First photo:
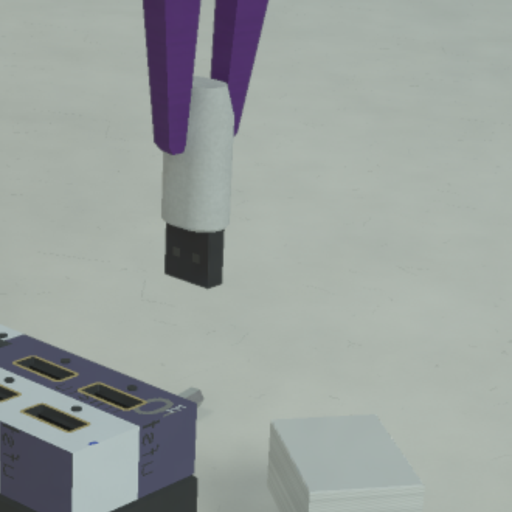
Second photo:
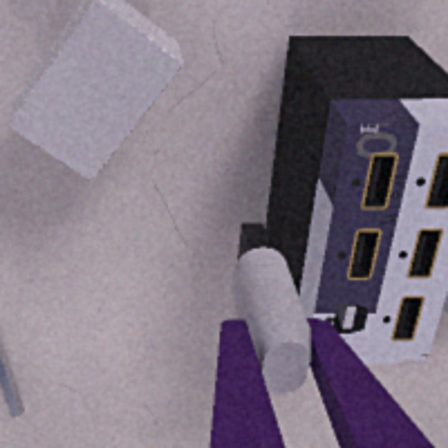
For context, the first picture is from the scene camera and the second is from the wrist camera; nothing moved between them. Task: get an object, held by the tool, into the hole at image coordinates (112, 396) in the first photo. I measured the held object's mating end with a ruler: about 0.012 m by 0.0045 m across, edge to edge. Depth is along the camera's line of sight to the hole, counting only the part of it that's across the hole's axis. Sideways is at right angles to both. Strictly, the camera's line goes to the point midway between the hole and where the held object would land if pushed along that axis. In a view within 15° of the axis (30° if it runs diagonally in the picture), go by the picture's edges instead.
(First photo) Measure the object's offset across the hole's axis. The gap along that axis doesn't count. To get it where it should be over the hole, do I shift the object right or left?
left
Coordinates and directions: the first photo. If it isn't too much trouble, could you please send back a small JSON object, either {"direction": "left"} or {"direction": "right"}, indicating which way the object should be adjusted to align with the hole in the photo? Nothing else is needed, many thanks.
{"direction": "left"}
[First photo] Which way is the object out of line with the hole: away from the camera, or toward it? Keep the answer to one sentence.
It is out of line away from the camera.
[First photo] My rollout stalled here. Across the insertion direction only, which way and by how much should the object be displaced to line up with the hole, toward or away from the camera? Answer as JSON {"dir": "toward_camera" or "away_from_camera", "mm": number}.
{"dir": "toward_camera", "mm": 26.9}
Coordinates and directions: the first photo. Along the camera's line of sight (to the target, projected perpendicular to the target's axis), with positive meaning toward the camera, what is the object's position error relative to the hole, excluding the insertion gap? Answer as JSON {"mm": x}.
{"mm": -26.9}
